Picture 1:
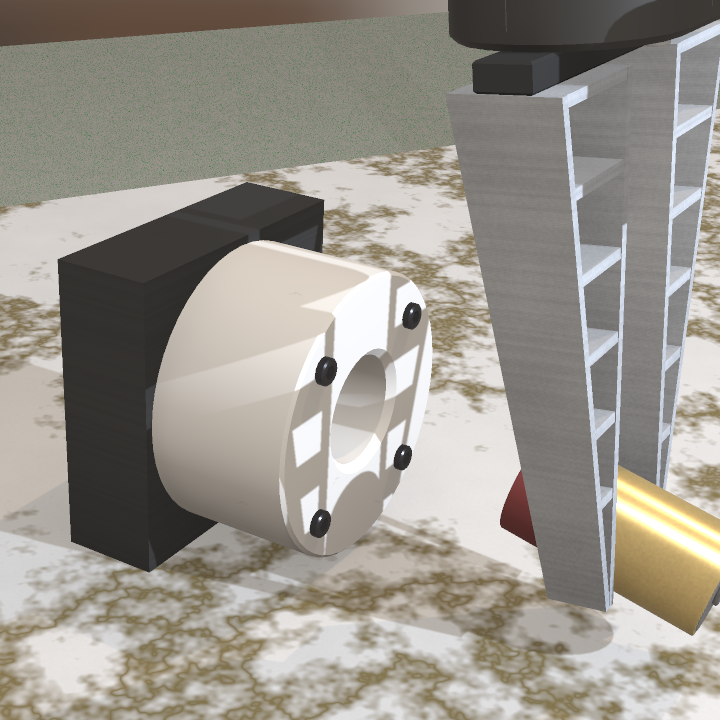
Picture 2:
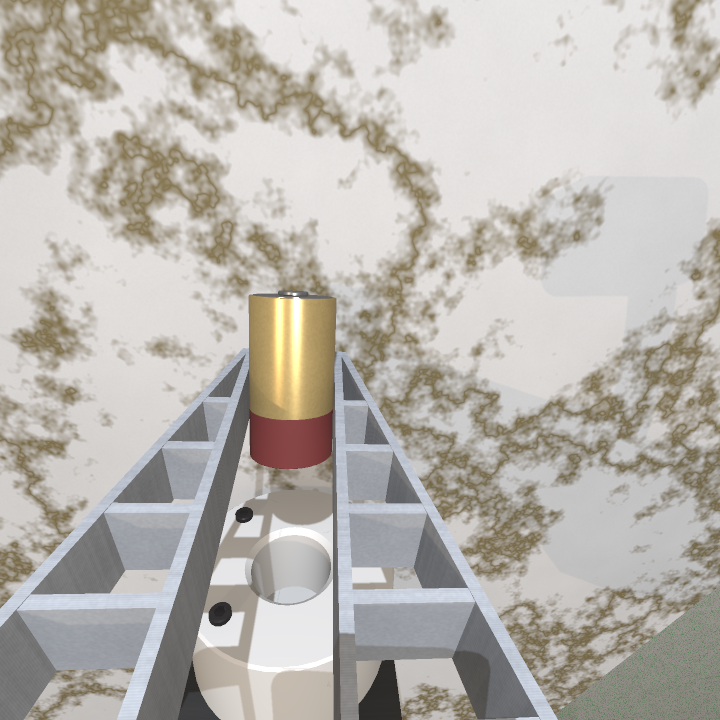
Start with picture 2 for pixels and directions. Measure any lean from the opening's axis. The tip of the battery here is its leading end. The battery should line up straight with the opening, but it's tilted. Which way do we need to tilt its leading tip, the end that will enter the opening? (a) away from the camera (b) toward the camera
a

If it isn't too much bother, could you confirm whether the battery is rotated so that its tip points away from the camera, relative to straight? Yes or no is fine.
No

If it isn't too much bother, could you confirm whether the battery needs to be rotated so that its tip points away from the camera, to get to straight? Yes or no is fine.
Yes

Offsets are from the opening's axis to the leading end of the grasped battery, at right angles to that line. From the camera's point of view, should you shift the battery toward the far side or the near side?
The near side
